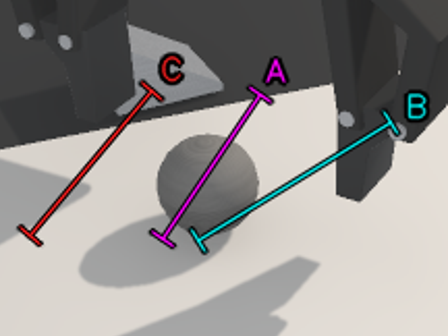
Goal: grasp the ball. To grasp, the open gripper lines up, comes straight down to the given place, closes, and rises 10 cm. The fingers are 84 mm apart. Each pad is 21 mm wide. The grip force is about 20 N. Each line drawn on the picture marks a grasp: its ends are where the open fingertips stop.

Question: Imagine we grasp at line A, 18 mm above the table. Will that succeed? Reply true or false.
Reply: true
